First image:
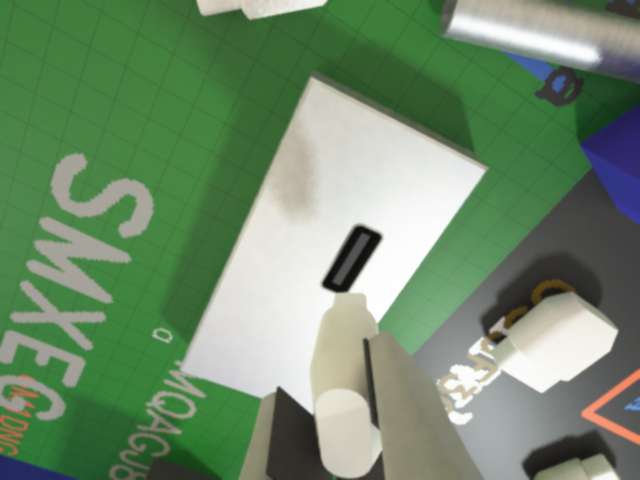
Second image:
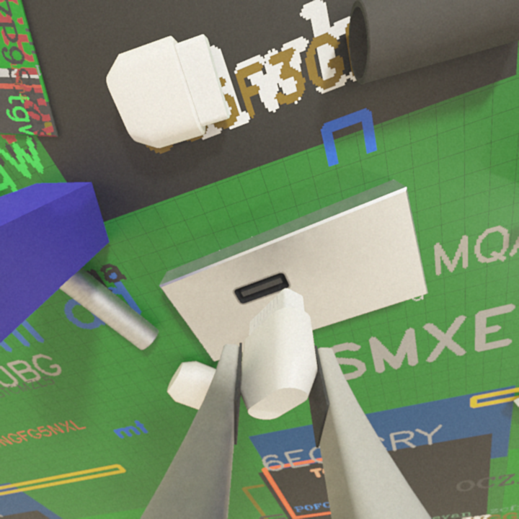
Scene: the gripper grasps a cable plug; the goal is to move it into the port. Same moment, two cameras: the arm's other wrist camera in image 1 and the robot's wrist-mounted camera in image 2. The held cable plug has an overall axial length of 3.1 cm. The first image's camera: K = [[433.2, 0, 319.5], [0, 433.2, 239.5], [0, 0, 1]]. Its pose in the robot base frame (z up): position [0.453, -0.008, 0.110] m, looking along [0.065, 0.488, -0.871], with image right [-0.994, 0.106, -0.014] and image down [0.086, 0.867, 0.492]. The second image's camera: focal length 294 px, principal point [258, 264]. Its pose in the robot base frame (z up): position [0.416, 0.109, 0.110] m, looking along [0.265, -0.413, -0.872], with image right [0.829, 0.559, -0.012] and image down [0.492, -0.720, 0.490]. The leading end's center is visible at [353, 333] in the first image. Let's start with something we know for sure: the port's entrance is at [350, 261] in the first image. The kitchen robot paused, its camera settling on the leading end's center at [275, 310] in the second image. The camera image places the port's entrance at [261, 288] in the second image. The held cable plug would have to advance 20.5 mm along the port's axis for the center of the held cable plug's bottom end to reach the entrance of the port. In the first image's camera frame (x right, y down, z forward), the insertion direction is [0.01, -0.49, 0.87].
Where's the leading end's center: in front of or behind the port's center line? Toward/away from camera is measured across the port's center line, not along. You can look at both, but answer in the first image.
behind
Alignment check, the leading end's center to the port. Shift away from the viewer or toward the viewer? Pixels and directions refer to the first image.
toward
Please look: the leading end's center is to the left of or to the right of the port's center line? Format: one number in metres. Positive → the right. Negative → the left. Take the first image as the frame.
-0.0009
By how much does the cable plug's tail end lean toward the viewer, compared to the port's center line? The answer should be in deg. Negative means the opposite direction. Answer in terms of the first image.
9
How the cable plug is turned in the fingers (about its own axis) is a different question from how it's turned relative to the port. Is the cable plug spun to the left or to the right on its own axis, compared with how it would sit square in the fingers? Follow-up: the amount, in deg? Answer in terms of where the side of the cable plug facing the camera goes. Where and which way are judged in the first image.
31° right
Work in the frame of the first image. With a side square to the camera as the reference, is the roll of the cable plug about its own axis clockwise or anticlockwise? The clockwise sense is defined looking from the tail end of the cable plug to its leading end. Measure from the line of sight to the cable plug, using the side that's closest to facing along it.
anticlockwise
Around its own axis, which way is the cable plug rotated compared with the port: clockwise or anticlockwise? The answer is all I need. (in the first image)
anticlockwise
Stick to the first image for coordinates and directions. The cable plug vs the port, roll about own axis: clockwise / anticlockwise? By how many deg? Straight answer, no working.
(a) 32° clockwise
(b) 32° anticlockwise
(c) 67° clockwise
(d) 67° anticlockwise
b
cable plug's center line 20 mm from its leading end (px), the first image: [348, 391]
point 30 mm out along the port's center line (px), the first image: [357, 339]
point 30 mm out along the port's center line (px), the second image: [261, 342]
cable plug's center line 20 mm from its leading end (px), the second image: [276, 365]
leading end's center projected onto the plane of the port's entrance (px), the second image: [273, 277]
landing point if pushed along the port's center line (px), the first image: [349, 282]
